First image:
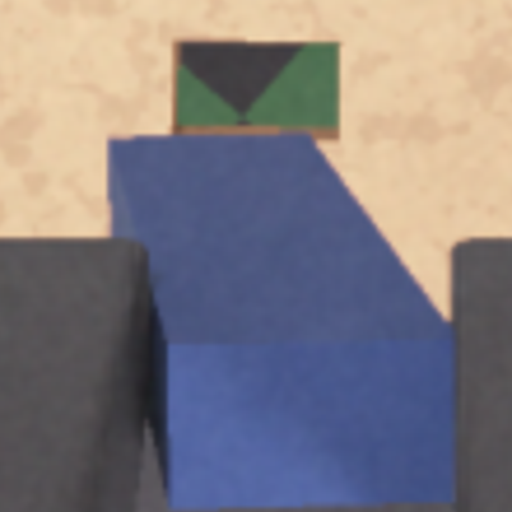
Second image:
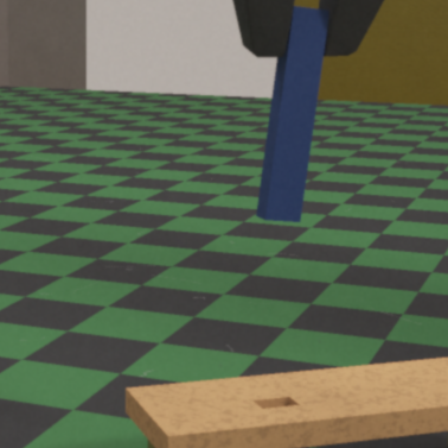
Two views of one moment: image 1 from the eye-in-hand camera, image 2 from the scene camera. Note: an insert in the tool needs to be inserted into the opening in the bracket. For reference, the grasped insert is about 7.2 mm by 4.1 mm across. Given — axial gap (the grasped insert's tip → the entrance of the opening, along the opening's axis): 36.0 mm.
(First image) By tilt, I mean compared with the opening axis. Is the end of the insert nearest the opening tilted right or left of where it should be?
left
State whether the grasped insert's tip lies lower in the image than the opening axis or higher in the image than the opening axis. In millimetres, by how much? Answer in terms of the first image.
Higher, 0.8 mm
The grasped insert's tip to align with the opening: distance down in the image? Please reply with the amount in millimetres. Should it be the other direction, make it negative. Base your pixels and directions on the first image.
0.8
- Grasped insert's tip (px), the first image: [209, 191]
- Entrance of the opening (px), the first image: [255, 91]
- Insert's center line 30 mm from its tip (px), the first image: [282, 352]
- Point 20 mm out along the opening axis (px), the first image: [238, 152]
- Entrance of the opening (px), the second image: [276, 402]
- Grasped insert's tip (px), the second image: [278, 219]
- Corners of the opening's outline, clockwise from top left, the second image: [252, 400], [289, 396], [299, 404], [262, 408]
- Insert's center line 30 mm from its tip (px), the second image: [299, 58]
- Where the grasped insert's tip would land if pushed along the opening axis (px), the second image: [272, 401]
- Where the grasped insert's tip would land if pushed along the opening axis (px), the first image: [246, 72]
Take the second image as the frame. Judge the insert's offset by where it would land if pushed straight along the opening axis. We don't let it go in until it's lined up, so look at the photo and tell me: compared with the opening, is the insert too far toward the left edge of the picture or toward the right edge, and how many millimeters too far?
Toward the left edge, 0.8 mm
